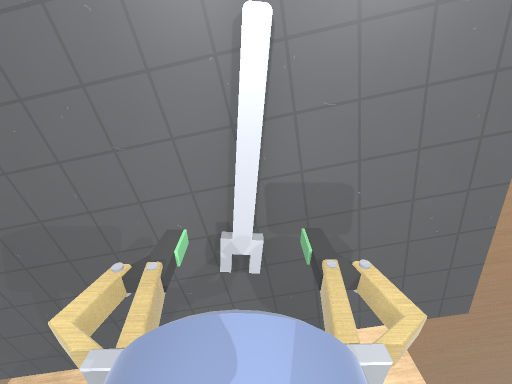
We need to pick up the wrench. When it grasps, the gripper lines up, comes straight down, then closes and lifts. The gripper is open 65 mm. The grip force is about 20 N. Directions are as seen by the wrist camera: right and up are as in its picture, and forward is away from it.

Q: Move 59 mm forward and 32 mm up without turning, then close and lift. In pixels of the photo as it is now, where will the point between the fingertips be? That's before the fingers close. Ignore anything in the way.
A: (248, 183)

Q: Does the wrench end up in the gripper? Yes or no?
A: Yes
